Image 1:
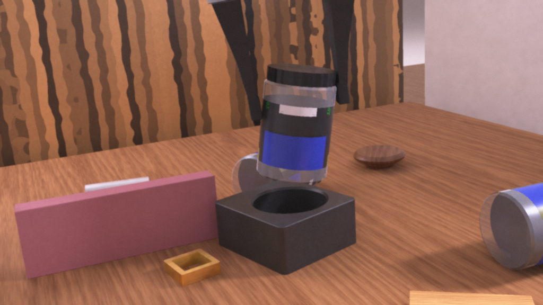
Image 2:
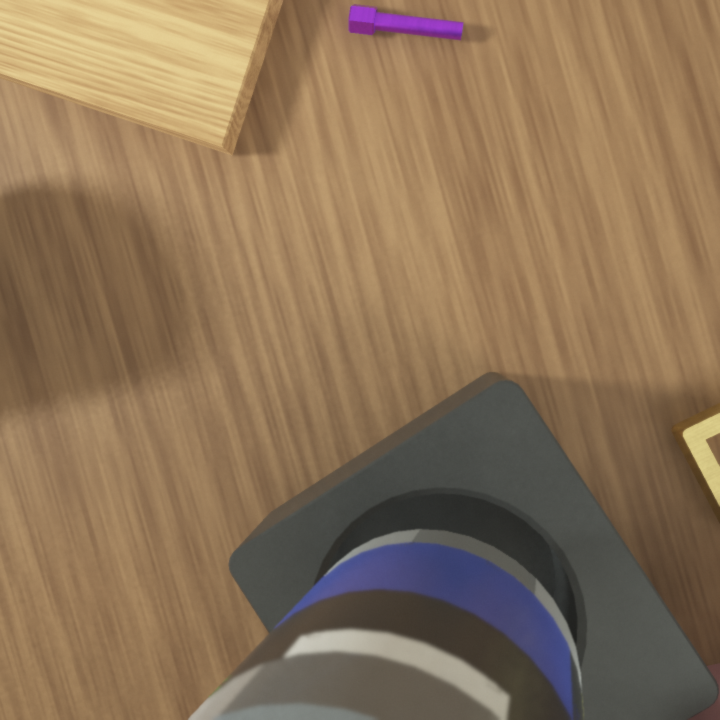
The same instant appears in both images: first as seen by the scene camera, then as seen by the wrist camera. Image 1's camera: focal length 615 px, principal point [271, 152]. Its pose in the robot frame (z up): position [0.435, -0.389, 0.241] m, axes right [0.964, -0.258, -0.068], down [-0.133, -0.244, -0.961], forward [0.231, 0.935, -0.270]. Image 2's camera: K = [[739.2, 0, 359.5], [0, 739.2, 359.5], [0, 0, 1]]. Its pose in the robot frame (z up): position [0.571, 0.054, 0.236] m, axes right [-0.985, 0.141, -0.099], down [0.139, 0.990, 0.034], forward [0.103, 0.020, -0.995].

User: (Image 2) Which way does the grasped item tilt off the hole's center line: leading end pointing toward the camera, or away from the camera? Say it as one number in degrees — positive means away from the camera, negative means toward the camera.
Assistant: 0
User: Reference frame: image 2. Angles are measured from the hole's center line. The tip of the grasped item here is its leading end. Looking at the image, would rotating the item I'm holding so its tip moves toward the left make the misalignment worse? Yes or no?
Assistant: No
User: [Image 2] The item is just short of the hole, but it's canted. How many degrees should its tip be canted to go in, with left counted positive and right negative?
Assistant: +9°
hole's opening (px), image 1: [289, 199]
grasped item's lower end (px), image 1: [291, 173]
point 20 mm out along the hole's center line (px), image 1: [288, 178]
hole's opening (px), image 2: [445, 624]
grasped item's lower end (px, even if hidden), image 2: [434, 666]
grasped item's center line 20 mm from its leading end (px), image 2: [418, 709]
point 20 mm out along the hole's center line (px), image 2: [447, 657]
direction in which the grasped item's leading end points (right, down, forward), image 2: [0.26, -0.04, 0.97]
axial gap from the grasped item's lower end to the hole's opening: 24.8 mm
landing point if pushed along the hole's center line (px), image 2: [434, 624]
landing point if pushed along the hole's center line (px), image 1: [292, 199]
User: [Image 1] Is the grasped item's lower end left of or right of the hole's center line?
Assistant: right
